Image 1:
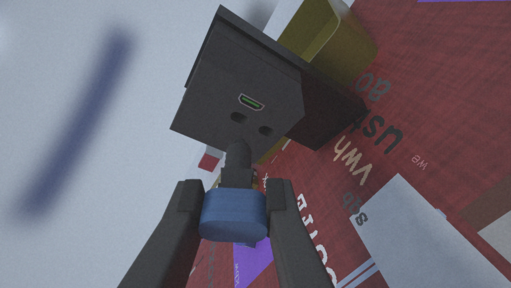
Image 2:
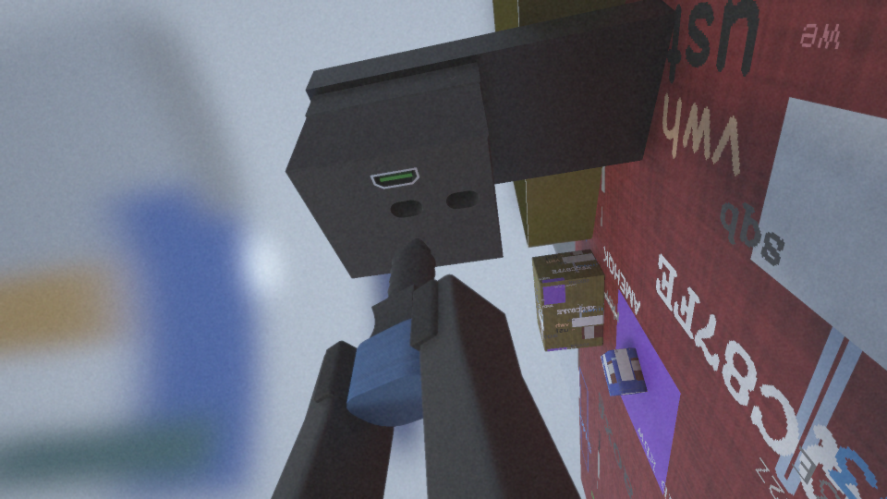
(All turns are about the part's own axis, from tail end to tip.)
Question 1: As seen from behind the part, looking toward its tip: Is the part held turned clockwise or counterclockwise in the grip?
clockwise
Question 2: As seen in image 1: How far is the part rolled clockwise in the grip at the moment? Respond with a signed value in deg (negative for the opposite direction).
6
